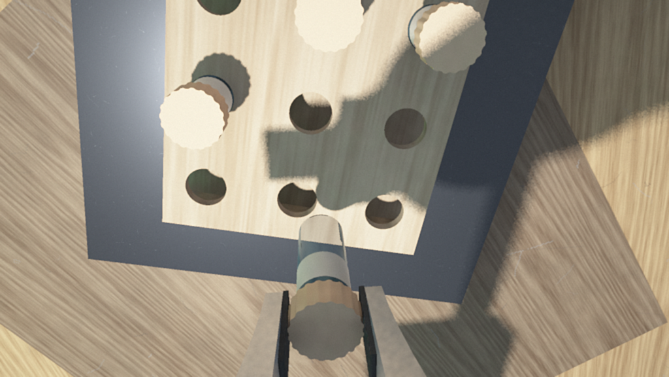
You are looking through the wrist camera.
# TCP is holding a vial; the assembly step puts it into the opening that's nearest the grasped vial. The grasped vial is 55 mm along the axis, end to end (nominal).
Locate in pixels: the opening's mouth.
(297, 200)
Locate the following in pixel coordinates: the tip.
(320, 232)
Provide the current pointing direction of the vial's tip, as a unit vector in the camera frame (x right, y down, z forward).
[-0.05, -0.42, 0.91]
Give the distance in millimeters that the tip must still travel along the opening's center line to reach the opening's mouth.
27.9 mm
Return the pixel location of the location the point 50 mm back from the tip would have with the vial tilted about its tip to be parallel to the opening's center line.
(321, 322)
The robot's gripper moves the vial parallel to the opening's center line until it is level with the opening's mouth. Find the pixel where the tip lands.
(320, 200)
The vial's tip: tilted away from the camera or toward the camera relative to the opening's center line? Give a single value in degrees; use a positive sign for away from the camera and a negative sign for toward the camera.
1
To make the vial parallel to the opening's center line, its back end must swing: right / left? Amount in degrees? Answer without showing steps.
left, 1°
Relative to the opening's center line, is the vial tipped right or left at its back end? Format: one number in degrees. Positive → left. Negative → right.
-1
